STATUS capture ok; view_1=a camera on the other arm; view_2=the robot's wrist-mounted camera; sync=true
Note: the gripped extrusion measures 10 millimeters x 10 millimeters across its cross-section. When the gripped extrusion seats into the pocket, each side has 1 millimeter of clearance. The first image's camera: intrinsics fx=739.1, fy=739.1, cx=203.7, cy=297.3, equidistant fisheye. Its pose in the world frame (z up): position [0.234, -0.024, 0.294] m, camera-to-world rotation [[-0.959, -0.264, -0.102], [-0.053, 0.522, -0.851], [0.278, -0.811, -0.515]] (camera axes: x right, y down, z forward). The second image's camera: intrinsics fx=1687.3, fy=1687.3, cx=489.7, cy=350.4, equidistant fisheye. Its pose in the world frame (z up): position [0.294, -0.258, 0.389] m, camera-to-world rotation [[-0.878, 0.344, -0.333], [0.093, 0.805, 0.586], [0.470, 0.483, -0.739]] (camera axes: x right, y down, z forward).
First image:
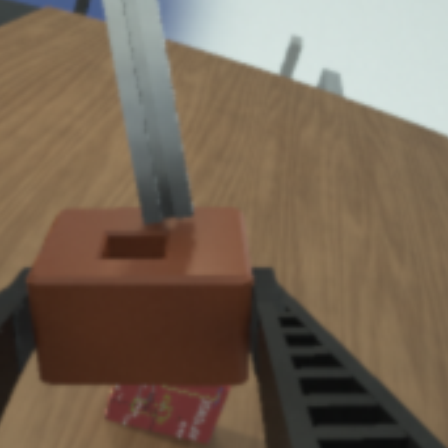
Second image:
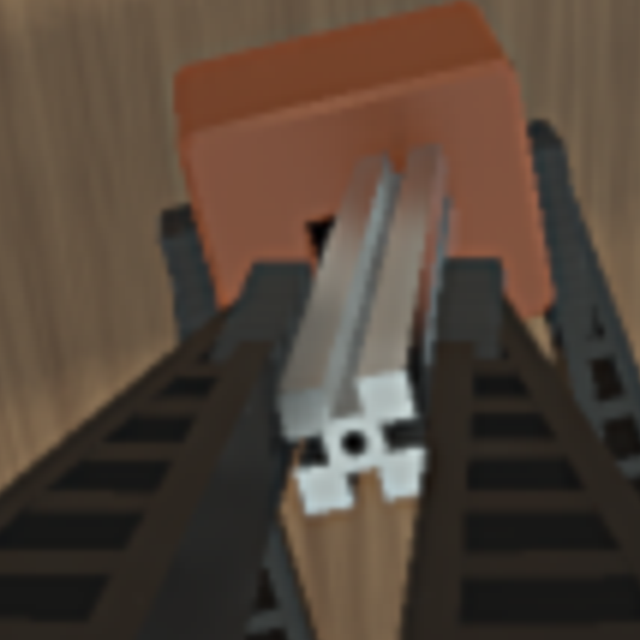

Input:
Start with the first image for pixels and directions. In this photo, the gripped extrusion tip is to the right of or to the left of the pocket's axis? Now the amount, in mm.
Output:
right, 7.1 mm
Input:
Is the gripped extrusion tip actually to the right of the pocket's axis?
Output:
yes
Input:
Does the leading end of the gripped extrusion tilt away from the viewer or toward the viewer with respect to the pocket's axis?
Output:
toward
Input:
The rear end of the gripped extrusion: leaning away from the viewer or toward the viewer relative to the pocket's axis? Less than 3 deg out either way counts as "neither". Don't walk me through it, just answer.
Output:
away
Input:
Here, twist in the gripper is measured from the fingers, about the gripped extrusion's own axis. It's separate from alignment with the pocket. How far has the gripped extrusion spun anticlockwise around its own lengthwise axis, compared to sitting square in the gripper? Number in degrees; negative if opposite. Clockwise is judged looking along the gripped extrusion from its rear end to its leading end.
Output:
11
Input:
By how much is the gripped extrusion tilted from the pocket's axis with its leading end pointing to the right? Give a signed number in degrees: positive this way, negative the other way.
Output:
9
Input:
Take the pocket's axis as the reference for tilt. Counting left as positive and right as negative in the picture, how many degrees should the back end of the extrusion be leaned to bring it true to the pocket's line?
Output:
-9°
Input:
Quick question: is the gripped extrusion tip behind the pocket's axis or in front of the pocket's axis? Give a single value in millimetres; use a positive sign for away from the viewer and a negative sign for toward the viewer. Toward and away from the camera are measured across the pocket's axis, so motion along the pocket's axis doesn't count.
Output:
8.0
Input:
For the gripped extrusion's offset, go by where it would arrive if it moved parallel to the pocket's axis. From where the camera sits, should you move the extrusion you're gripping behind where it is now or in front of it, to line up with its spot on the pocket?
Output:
In front
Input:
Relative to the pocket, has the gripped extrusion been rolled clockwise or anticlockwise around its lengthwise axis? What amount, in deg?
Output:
anticlockwise, 2 deg
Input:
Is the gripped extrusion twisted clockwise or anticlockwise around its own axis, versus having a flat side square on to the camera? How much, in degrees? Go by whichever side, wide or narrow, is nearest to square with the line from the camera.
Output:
clockwise, 4 deg
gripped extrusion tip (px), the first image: (169, 216)
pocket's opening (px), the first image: (134, 244)
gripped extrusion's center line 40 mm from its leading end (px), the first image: (134, 20)
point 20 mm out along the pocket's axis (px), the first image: (130, 144)
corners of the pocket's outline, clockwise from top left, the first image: (107, 232), (166, 231), (163, 257), (99, 257)
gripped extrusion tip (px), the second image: (408, 190)
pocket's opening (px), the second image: (365, 256)
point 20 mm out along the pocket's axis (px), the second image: (390, 340)
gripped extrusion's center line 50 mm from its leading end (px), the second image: (377, 333)
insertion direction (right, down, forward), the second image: [-0.20, -0.51, 0.84]
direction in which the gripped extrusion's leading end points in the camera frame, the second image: [0.01, -0.34, 0.94]
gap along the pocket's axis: 2.2 mm
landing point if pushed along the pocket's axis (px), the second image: (405, 182)
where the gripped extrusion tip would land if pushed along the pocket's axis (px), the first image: (170, 227)
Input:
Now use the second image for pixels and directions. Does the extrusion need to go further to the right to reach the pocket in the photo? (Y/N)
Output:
N
